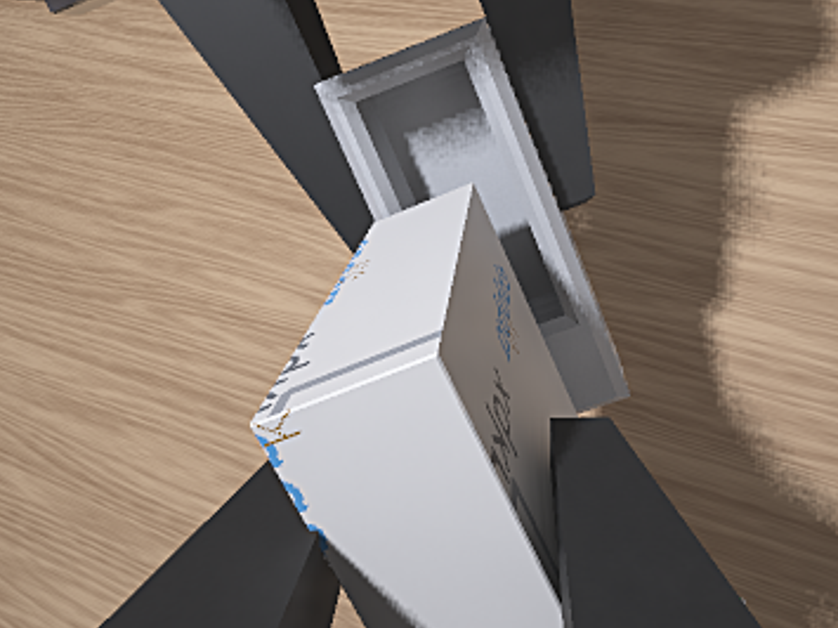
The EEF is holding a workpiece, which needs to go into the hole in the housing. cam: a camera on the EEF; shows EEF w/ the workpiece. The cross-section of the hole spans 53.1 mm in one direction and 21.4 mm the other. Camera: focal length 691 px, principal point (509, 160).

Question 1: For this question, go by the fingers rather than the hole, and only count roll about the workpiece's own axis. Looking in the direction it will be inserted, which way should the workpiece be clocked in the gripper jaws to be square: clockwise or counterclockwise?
Clockwise
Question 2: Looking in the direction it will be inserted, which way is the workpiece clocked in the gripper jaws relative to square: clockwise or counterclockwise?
Counterclockwise
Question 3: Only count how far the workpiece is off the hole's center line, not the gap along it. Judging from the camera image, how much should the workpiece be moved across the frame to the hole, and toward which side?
6.0 mm toward the left
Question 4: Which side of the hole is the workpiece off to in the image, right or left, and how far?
Right, 6.0 mm
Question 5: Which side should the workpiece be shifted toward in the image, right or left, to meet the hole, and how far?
Left, 6.0 mm
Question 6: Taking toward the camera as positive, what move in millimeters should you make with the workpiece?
19.7 mm
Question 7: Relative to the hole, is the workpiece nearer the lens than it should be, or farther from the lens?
Farther
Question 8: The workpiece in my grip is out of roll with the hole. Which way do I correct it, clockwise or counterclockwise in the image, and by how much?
Clockwise, by 1.7°.
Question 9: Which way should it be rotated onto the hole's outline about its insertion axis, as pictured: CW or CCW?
CW
